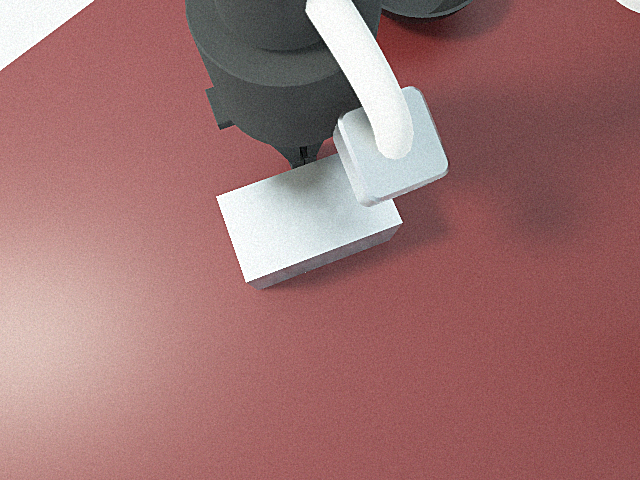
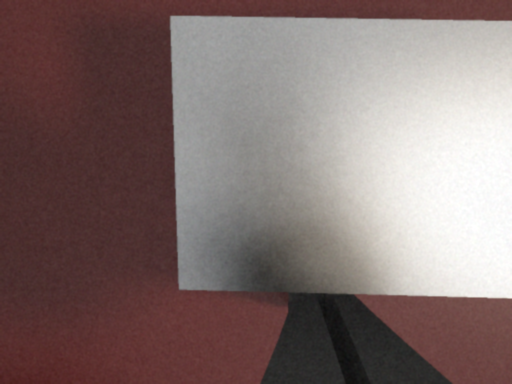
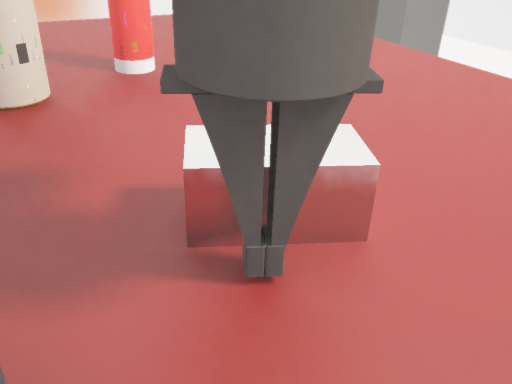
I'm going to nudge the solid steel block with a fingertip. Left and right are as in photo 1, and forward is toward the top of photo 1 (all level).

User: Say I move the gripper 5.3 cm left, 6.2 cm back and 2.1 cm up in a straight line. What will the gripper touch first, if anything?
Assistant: The solid steel block
